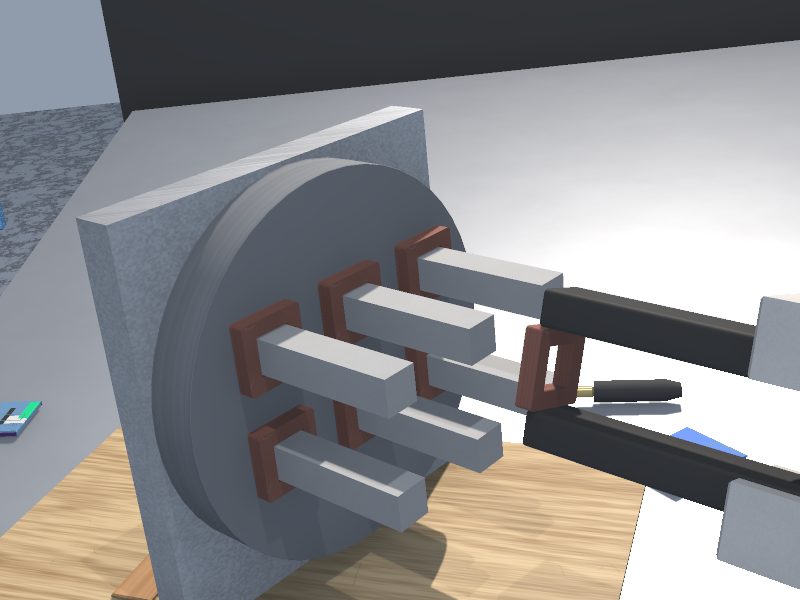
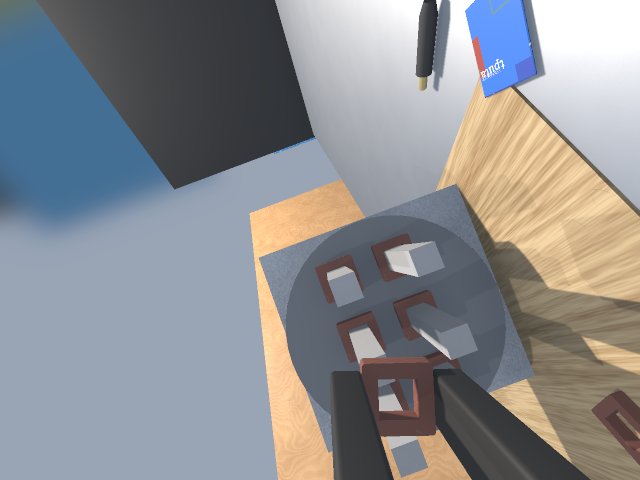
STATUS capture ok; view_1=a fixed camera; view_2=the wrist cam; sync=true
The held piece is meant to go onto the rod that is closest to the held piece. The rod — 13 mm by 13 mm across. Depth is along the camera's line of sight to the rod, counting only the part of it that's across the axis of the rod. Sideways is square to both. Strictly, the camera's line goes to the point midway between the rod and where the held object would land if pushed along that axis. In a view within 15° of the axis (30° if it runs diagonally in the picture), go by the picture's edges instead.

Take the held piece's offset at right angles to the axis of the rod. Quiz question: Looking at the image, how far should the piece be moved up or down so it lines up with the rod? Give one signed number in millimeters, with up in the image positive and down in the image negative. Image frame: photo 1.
+2.0 mm
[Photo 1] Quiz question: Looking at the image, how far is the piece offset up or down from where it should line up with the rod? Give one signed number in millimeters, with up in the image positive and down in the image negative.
-2.0 mm
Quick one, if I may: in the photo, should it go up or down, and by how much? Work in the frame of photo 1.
Up, 2.0 mm
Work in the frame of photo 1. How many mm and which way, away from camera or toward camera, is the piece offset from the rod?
2.3 mm away from the camera.
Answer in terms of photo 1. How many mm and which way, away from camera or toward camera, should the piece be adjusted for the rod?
2.3 mm toward the camera.
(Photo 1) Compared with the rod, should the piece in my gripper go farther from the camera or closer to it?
It should go closer to the camera.
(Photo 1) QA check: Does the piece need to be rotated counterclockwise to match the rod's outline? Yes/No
Yes
